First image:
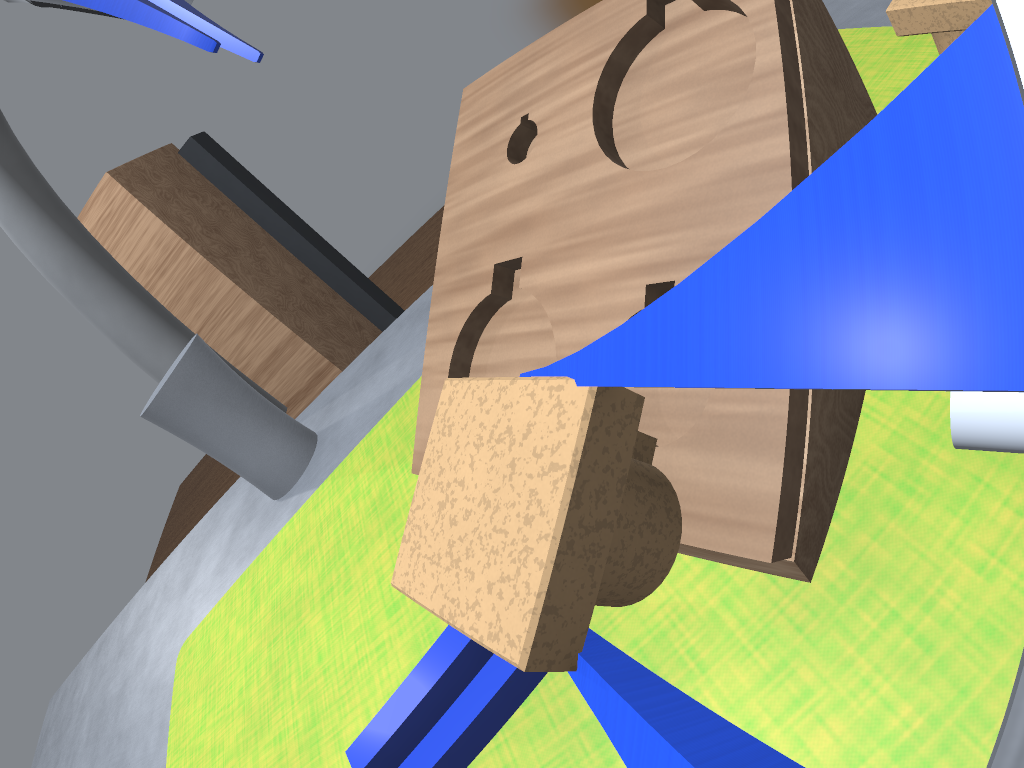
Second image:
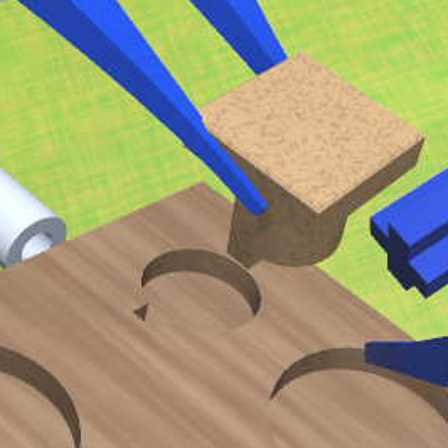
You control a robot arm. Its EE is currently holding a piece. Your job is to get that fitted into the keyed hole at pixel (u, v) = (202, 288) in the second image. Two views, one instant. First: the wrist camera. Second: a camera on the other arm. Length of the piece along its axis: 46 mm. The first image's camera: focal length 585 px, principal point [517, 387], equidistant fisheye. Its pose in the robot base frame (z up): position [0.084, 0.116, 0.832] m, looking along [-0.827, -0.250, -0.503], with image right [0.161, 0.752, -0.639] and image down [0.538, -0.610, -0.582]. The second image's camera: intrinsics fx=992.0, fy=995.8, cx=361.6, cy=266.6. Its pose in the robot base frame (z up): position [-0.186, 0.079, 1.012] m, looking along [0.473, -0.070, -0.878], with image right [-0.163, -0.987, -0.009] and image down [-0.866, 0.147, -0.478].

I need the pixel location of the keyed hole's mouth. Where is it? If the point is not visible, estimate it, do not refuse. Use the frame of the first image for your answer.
[653, 374]

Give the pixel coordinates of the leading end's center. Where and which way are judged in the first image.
[622, 533]

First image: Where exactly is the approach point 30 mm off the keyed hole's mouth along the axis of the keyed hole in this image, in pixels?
[570, 356]

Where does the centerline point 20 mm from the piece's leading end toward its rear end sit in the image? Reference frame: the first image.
[566, 521]

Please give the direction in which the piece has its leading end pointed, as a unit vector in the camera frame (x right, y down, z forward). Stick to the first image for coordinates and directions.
[0.76, 0.30, 0.57]

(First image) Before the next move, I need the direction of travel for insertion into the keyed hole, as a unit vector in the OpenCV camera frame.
[0.78, 0.12, 0.61]

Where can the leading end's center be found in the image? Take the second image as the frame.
[287, 226]

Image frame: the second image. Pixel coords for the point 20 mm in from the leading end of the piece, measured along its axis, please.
[296, 184]

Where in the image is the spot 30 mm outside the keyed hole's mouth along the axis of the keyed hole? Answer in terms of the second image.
[222, 214]

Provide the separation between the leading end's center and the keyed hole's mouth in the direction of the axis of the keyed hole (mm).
6.7

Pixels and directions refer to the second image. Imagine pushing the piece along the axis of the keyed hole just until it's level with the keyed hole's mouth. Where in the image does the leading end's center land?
[282, 241]

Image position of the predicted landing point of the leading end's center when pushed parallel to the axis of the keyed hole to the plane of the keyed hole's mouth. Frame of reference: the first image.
[639, 531]

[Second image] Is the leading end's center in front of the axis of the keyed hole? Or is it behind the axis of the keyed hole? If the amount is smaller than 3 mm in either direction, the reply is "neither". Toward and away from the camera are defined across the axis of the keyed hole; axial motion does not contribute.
behind

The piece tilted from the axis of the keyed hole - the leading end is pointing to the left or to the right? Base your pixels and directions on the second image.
right

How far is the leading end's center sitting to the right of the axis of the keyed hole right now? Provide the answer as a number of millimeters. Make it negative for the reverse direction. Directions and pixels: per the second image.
+20.7

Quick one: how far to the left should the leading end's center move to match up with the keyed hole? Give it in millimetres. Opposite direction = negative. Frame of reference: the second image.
+20.7

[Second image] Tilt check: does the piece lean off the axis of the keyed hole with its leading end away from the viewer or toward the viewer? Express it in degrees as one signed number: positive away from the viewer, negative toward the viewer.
+10

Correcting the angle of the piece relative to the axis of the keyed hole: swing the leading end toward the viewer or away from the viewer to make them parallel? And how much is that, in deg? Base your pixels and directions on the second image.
10 deg toward
